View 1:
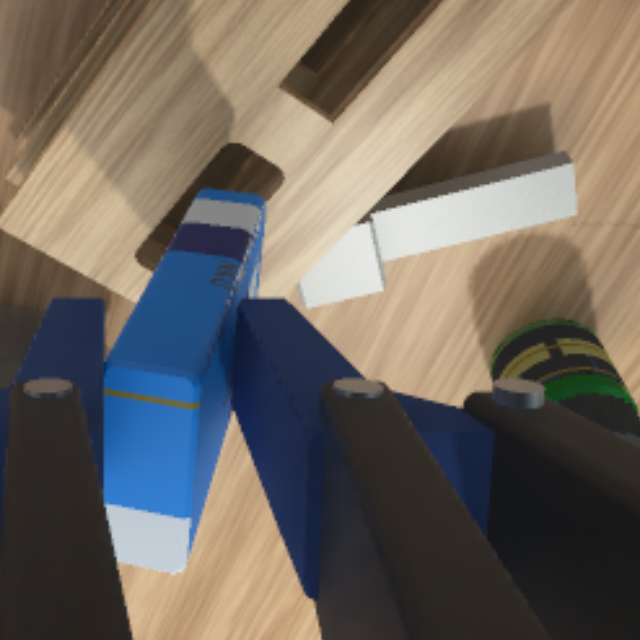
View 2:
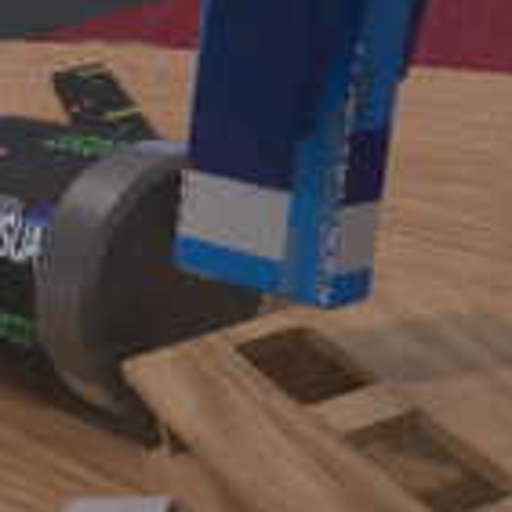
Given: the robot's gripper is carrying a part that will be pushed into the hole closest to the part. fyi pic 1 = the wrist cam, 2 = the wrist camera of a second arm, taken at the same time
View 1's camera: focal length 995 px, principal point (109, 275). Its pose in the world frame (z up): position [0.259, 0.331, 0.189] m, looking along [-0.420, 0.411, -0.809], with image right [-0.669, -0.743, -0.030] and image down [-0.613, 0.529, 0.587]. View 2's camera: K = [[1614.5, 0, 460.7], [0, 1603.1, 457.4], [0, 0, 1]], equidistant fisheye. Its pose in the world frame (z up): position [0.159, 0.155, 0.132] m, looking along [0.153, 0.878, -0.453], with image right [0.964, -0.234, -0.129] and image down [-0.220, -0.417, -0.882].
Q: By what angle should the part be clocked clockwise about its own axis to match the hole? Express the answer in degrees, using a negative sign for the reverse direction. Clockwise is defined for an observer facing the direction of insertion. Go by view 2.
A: 34

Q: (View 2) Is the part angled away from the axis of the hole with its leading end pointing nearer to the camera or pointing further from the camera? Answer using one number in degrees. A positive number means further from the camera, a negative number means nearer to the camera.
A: -5

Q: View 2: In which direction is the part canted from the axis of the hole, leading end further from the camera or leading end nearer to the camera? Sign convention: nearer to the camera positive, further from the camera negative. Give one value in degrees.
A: 5

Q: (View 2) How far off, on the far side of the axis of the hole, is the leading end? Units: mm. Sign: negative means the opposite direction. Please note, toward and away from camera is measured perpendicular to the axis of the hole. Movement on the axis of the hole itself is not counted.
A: -1.0

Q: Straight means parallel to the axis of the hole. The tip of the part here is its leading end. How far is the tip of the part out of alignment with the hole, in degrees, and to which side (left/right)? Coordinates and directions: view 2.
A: 17 degrees, left

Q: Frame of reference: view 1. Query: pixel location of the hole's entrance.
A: (207, 218)

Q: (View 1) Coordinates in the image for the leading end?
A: (225, 271)

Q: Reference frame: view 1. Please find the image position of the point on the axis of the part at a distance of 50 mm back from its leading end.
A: (161, 429)

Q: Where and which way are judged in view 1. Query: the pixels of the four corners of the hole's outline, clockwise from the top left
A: (230, 136), (291, 175), (186, 291), (129, 258)

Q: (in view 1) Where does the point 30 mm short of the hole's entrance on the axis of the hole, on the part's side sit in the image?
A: (216, 320)

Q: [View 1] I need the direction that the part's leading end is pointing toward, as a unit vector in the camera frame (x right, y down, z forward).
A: [0.27, -0.41, 0.87]

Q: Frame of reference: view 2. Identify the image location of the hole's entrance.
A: (303, 363)

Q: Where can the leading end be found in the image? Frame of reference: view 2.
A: (270, 283)

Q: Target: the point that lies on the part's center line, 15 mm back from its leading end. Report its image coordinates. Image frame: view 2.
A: (281, 187)

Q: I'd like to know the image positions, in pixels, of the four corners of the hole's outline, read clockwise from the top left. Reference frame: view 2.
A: (228, 346), (303, 322), (385, 381), (302, 408)

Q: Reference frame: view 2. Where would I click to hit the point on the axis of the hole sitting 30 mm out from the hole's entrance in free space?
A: (269, 182)

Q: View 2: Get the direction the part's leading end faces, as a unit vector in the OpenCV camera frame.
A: [-0.14, 0.93, 0.34]

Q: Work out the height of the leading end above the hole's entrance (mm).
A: 14.5 mm

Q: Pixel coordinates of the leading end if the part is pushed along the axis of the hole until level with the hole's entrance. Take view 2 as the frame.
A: (286, 368)

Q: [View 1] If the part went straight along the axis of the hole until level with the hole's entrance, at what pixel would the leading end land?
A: (220, 225)
